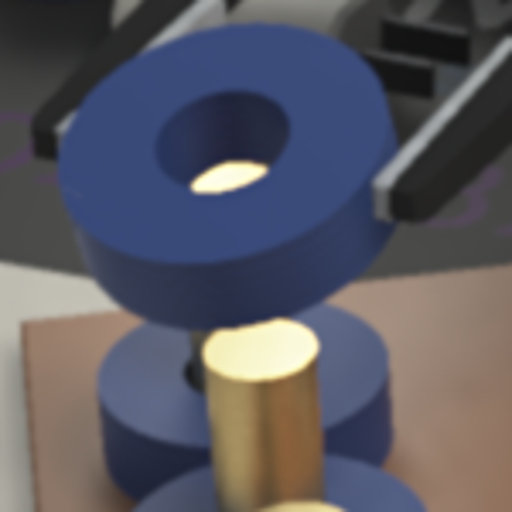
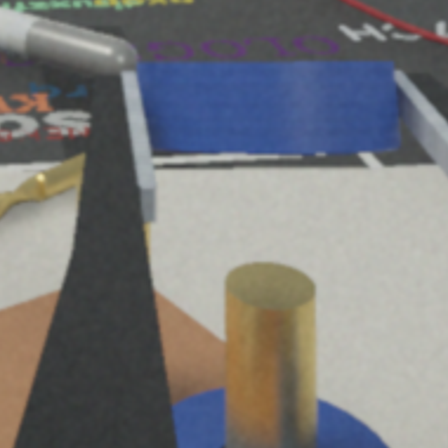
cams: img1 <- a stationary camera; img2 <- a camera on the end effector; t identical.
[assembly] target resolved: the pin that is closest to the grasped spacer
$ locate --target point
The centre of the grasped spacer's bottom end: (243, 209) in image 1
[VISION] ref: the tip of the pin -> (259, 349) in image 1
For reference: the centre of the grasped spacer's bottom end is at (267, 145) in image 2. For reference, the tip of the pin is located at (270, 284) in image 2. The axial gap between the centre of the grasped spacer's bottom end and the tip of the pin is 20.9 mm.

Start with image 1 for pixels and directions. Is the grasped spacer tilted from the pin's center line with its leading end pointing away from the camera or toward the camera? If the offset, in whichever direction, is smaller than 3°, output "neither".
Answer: away
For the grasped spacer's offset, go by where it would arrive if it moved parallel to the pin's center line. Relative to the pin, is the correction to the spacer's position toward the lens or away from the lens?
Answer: Away from the lens
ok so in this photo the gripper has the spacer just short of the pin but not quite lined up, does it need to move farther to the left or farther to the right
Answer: farther to the right
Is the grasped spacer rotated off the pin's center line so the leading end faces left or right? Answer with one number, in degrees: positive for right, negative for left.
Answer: +9
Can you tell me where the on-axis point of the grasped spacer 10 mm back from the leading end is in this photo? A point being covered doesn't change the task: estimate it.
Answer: (226, 153)
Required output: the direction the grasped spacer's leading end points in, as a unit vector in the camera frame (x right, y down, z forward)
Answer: [0.13, 0.73, 0.67]
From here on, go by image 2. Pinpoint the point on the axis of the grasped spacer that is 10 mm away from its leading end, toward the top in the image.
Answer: (263, 78)
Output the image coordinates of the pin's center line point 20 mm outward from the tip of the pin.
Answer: (269, 155)
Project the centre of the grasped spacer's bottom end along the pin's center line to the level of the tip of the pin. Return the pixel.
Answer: (267, 279)
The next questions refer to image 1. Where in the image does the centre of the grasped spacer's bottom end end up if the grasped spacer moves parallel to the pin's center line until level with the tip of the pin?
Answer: (254, 355)
